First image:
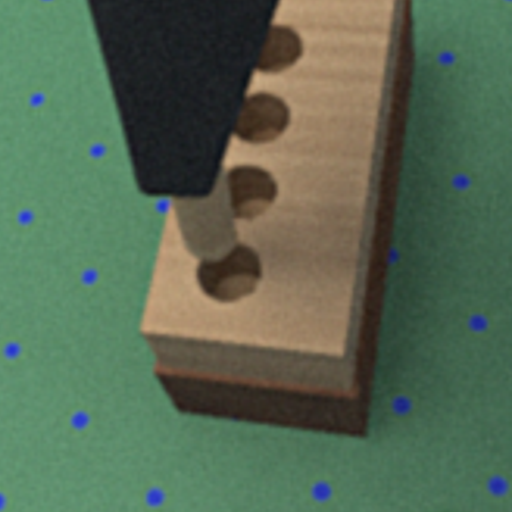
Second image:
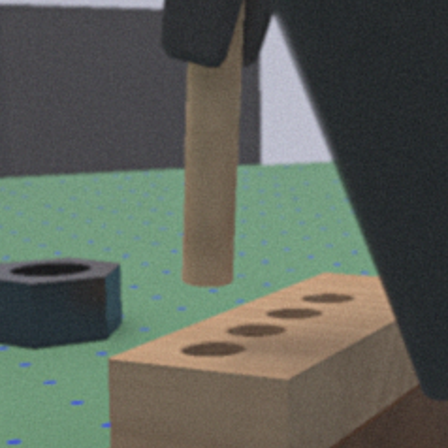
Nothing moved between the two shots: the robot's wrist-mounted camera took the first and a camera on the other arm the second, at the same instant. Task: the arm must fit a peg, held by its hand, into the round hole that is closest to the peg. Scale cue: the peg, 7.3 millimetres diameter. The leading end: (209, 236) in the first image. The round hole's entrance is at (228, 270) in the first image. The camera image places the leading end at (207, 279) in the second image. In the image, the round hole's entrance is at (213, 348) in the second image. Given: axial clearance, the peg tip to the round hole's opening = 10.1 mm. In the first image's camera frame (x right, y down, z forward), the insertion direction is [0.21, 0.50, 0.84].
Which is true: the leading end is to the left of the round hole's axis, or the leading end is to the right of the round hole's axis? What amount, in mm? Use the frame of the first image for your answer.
Left, 0.7 mm
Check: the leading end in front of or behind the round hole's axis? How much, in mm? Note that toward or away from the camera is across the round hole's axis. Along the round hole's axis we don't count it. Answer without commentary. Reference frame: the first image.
Behind, 0.7 mm
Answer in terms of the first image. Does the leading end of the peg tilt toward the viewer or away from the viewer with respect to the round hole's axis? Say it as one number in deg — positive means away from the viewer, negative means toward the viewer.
5.9
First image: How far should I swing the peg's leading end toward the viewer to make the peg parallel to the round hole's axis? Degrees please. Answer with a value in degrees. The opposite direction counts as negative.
5.9
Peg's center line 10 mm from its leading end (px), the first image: (202, 205)
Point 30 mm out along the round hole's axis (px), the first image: (187, 162)
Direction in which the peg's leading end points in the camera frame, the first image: [0.12, 0.44, 0.89]
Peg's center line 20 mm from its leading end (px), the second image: (212, 144)
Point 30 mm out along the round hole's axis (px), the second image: (209, 143)
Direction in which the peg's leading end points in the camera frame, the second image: [-0.08, 0.97, 0.24]
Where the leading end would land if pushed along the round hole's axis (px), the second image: (208, 347)
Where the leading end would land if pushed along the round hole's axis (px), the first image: (222, 268)
